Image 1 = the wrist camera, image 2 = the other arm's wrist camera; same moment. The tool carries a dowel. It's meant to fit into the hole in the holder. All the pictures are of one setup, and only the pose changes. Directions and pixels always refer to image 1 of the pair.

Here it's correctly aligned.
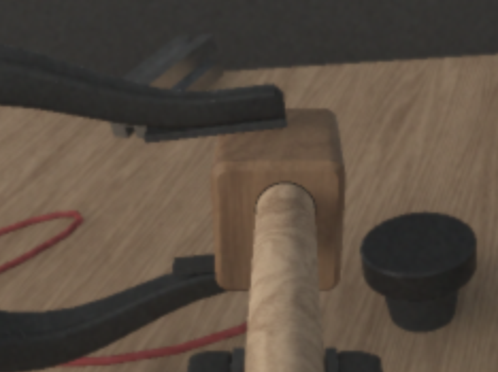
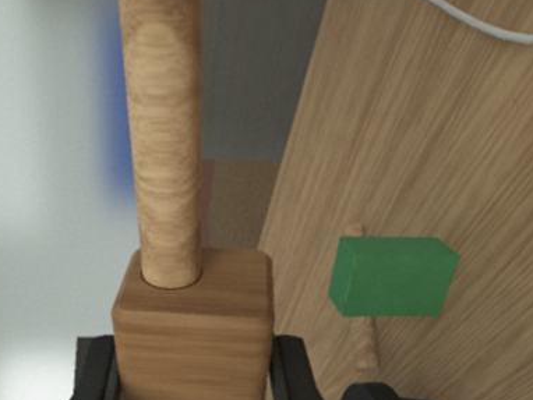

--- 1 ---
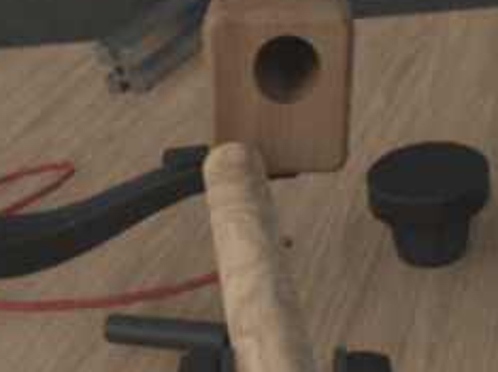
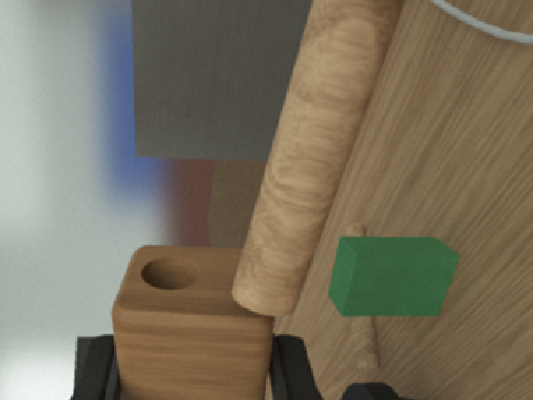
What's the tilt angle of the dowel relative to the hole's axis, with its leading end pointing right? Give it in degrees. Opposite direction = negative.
-11
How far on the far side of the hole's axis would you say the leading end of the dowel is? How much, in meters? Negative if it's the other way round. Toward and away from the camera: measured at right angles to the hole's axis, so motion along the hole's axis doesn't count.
0.0197
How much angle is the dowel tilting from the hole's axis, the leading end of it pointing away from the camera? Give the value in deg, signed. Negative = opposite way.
-11
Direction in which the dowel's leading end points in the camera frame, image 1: [-0.15, -0.73, 0.67]

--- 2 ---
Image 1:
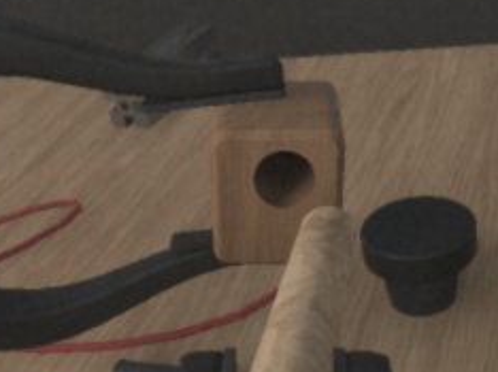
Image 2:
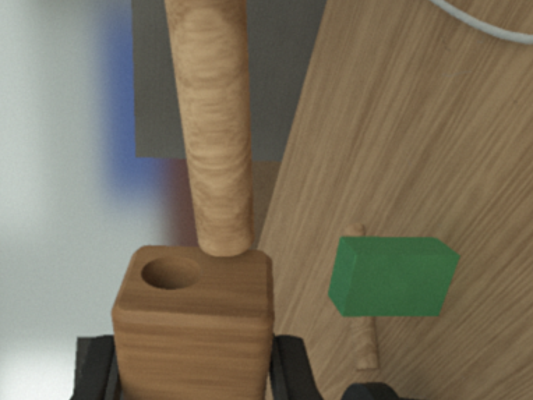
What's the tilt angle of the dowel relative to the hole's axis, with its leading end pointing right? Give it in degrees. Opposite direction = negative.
8
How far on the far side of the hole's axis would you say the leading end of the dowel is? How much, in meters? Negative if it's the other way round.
0.0113
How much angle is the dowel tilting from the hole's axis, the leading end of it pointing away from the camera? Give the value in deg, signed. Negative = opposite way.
6
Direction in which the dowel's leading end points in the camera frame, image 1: [0.17, -0.50, 0.85]

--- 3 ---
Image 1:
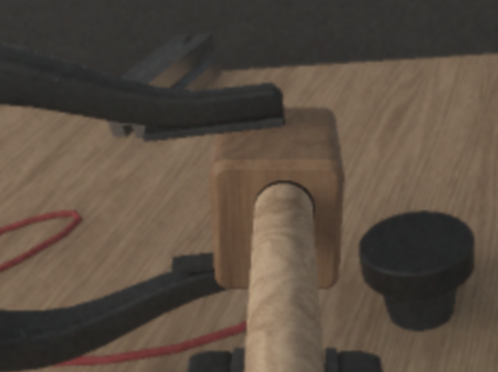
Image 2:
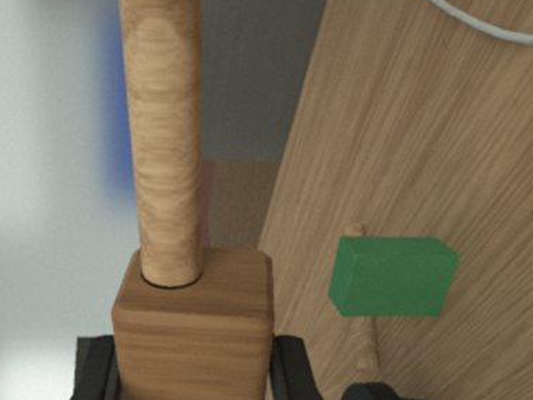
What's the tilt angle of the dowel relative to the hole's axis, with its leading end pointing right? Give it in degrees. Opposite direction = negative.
0
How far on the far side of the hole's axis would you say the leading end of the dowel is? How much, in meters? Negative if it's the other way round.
0.0001
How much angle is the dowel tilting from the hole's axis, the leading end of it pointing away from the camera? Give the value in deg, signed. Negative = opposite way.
0
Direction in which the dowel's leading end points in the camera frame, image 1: [0.01, -0.59, 0.81]

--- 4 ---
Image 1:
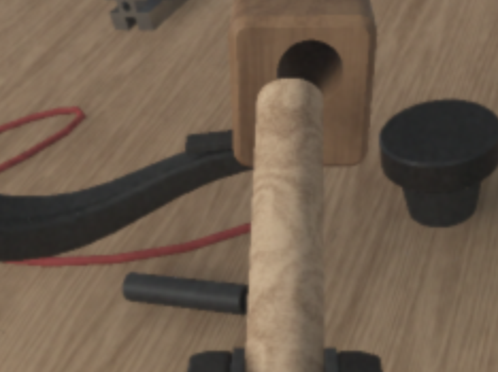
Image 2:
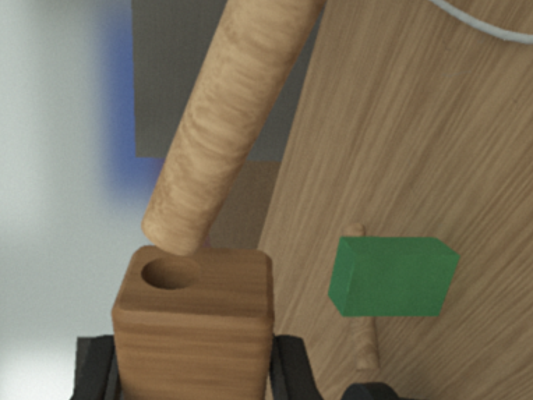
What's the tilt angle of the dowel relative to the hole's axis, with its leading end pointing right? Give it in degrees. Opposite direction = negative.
2
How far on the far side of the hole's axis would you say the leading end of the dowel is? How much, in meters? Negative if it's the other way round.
0.0007
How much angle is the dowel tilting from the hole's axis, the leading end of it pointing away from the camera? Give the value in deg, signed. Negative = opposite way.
-23
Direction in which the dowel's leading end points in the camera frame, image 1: [0.03, -0.91, 0.41]
